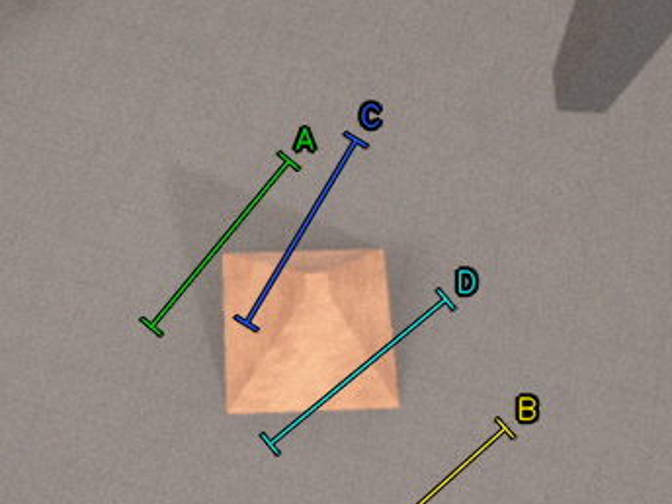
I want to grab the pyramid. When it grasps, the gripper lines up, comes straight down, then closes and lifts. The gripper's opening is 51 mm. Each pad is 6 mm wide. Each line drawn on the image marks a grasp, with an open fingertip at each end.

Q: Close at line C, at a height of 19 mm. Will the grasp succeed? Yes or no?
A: No
